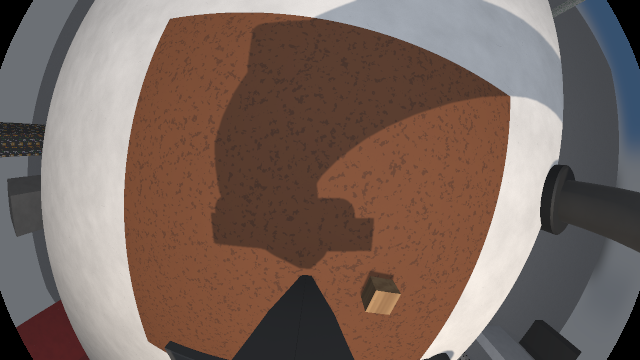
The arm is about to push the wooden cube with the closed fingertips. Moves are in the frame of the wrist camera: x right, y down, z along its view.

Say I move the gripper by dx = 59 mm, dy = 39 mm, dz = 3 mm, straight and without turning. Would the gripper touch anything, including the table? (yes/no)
yes

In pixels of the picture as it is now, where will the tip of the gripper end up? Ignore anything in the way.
[377, 312]

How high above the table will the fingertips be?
12 mm
